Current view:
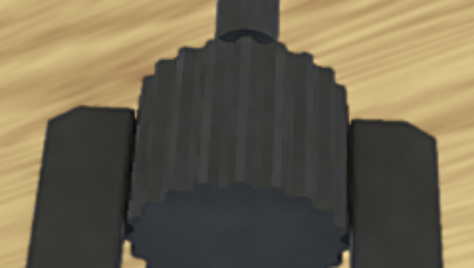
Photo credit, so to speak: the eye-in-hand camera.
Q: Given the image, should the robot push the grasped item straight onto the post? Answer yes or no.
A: Yes. It's lined up and straight, so slide it straight on.

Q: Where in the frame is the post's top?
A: (246, 49)

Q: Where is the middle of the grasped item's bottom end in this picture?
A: (243, 102)

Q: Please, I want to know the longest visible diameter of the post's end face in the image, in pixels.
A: 65

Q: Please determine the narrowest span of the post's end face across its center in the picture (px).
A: 40

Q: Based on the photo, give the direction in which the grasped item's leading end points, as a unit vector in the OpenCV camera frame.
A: [0.03, -0.78, 0.62]

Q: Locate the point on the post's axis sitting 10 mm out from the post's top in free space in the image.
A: (242, 135)

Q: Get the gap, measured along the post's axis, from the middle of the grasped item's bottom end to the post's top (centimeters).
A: 0.6

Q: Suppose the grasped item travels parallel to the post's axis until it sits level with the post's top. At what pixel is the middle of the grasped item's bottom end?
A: (246, 49)

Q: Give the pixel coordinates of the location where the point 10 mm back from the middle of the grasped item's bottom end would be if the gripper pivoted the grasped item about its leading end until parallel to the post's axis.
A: (239, 193)
